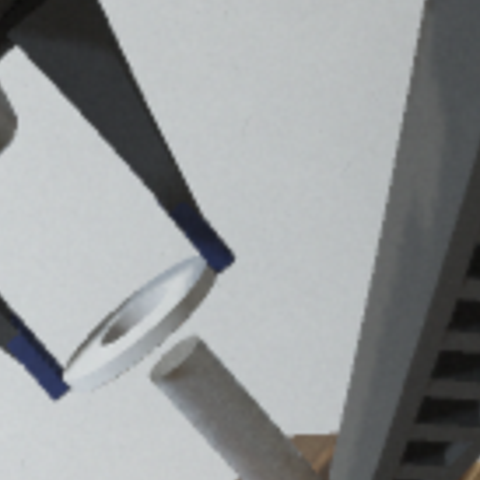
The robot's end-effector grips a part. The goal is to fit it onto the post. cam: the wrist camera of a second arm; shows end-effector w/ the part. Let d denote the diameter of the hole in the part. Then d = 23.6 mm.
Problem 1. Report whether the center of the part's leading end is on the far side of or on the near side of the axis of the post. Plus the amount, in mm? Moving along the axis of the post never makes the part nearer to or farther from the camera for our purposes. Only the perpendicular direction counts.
Can't tell exactly from this view: probably between 12.0 mm to the near side and 3.0 mm to the far side. I'd look again from closer, or from another side.
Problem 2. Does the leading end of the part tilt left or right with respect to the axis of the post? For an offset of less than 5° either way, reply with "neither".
neither
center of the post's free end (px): (173, 357)
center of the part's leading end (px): (144, 329)
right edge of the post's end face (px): (198, 335)
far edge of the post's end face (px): (168, 350)
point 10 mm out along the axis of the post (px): (150, 330)
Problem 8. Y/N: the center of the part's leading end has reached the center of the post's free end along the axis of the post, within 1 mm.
no
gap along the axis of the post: 11.3 mm
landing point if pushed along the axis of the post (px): (171, 358)
